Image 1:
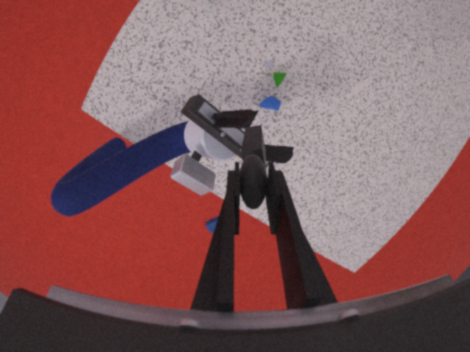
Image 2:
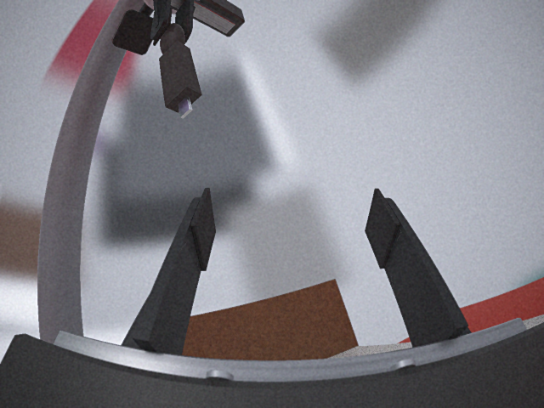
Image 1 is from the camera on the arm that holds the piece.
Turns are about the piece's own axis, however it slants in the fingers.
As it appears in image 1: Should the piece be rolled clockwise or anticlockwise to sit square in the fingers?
clockwise

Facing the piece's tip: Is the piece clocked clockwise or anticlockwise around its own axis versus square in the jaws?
clockwise
